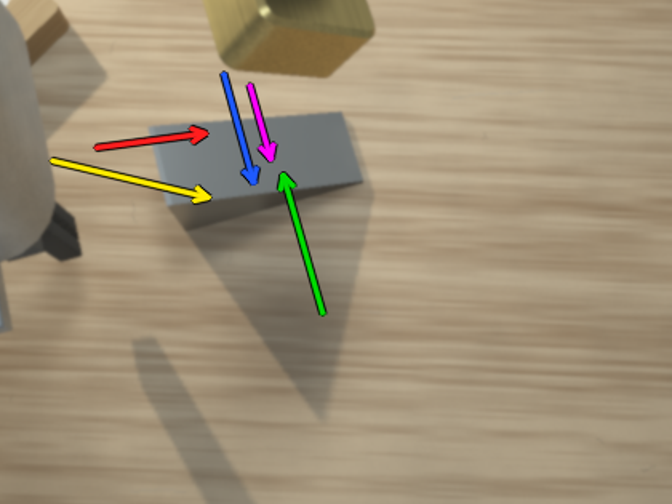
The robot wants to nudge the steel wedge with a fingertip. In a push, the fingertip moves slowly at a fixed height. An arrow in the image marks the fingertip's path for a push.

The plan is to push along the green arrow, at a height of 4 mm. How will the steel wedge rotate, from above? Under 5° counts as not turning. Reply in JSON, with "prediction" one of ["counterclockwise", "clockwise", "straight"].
{"prediction": "counterclockwise"}
